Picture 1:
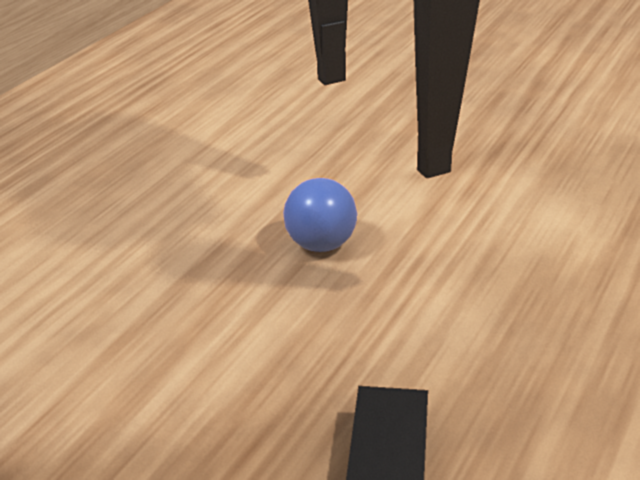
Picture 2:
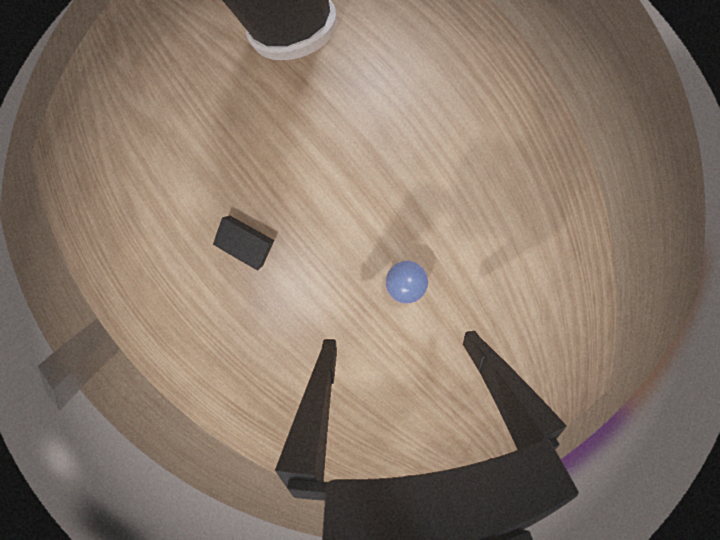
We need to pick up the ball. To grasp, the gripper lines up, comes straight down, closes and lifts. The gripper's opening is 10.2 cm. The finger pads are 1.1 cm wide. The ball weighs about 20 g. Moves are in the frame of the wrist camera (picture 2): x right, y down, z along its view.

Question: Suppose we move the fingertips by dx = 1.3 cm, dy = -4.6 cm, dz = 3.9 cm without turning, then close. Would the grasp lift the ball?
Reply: Yes.

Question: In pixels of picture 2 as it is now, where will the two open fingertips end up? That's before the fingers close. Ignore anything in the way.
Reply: [354, 283] and [461, 280]

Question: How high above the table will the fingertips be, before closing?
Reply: 2.3 cm

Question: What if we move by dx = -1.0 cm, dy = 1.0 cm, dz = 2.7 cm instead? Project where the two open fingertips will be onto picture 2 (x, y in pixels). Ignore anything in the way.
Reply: [327, 347] and [440, 341]

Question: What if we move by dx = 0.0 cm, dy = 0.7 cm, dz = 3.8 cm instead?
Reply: [340, 341] and [447, 335]
